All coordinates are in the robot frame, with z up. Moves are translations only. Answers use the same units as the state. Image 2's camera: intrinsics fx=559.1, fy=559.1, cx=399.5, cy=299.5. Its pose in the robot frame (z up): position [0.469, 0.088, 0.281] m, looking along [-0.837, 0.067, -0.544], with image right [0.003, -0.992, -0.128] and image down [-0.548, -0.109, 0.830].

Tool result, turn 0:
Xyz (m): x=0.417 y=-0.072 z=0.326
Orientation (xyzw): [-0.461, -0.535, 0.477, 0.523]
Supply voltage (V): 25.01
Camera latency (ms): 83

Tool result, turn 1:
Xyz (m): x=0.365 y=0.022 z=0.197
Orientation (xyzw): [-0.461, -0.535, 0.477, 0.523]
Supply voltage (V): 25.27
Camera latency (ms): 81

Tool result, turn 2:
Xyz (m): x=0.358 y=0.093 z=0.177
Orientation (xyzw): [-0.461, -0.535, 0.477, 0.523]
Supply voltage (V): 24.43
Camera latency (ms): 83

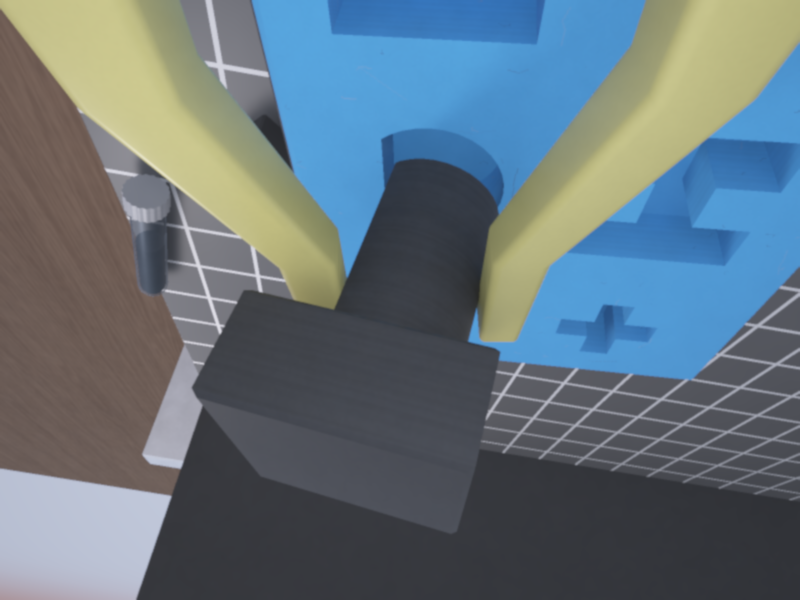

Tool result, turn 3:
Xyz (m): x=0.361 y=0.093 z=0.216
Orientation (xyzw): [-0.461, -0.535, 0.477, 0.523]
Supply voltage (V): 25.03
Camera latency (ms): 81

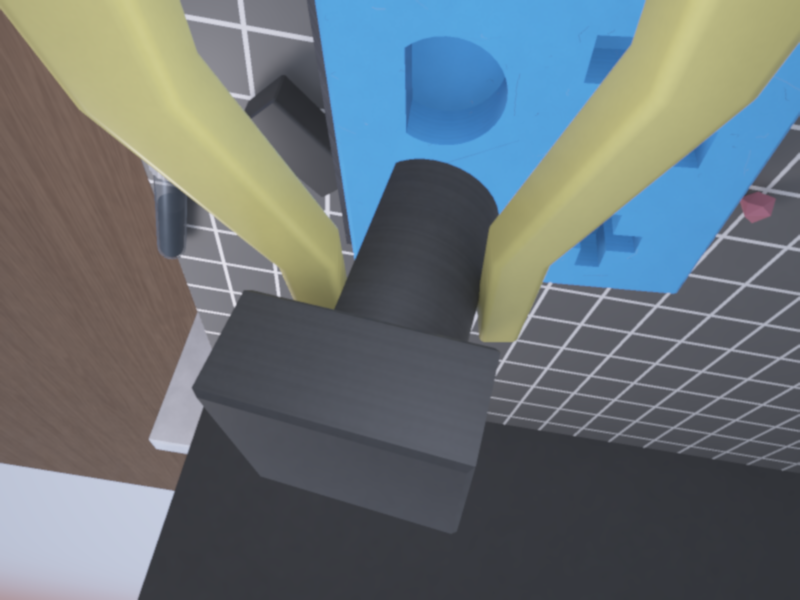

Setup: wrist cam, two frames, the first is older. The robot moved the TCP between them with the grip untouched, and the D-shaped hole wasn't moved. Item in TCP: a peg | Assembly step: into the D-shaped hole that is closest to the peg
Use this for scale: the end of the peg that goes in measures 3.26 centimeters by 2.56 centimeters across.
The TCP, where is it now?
x=0.361 y=0.093 z=0.216
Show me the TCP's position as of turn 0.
x=0.417 y=-0.072 z=0.326
